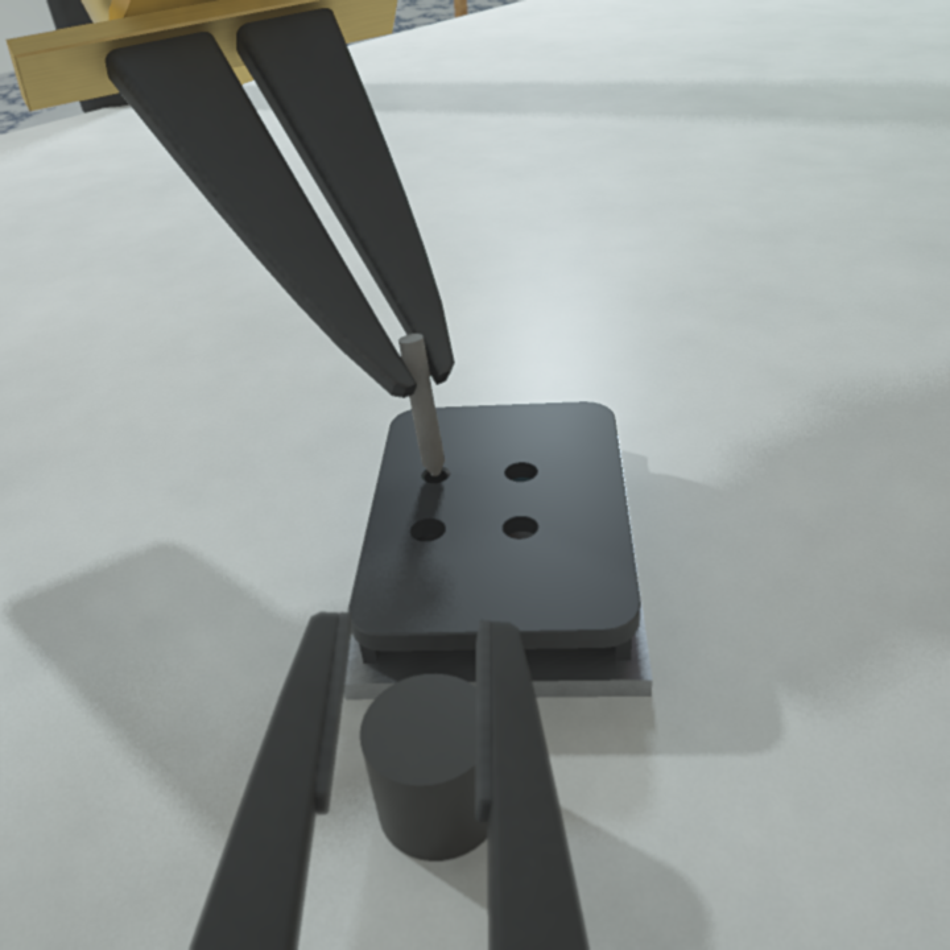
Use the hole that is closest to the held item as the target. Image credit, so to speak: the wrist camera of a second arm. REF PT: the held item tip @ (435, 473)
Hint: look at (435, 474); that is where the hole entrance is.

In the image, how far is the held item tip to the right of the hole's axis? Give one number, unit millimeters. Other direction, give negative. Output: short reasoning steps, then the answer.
Tip at (435, 473), hole at (435, 474)
Gap along the axis ≈ 0.3 mm
Pushed straight in, it lands at (436, 474)
Its miss has a component of 0.2 px right
Scale that way ≈ 4.18 px/mm
Offset = 0.2 / 4.18 = 0.0 mm
So: 0.0
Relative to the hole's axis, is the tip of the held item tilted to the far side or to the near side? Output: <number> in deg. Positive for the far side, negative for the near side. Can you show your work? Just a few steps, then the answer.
If it were straight, the held item would be seen about 54° from end-on
It's seen about 62° from end-on
Its top leans 62 - 54 = 8° to the far side, so its tip points to the near side
So: -8
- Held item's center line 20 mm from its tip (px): (421, 397)
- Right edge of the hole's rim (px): (447, 473)
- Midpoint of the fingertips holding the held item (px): (426, 384)
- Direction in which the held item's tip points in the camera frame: [0.14, 0.87, 0.47]
